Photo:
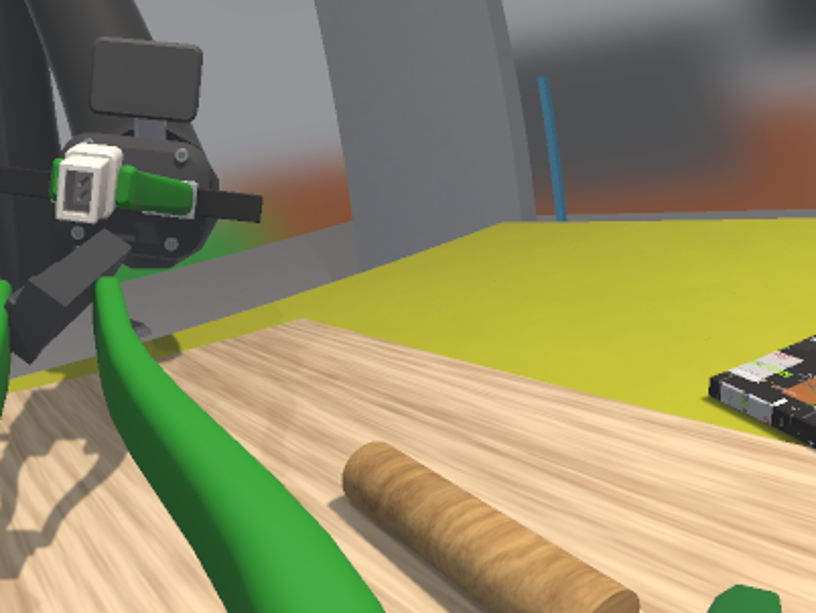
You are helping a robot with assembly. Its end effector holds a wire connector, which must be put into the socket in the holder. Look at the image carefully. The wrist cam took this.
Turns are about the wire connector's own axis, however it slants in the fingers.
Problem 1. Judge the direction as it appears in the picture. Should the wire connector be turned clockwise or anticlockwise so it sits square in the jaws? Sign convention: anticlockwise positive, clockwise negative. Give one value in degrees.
30

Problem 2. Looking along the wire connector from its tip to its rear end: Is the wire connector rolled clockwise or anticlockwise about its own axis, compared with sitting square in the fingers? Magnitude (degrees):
30 deg anticlockwise

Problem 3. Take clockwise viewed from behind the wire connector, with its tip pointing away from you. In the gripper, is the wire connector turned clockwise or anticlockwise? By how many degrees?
30 deg clockwise

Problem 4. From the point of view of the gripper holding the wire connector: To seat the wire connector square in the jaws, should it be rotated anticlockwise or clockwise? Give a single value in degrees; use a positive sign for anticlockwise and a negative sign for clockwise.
30
